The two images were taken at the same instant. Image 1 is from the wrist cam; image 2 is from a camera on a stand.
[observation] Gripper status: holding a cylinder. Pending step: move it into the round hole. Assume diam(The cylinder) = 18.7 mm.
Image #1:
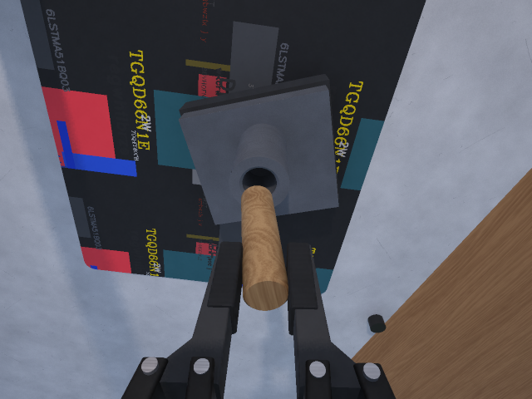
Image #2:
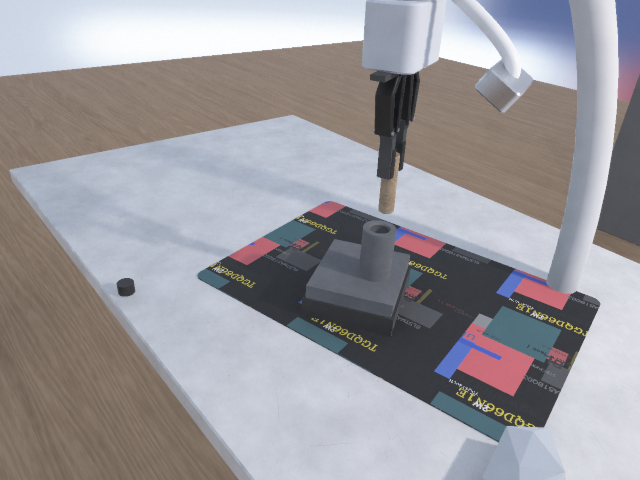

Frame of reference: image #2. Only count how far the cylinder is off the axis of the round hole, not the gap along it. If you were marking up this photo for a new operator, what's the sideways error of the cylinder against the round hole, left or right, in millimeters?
Right, 4.7 mm
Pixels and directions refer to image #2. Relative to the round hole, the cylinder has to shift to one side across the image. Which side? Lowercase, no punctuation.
left
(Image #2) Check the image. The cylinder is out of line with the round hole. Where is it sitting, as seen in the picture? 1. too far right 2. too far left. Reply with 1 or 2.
1
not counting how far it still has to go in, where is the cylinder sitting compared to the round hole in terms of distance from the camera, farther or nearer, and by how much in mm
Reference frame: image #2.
nearer, 1.2 mm
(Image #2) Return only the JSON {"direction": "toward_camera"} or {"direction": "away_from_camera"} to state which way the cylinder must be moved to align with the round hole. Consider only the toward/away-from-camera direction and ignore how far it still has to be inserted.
{"direction": "away_from_camera"}
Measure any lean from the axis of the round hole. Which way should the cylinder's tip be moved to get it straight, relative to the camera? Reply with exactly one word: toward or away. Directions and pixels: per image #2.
toward
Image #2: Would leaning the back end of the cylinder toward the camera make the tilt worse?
Yes
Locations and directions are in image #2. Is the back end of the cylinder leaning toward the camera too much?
Yes
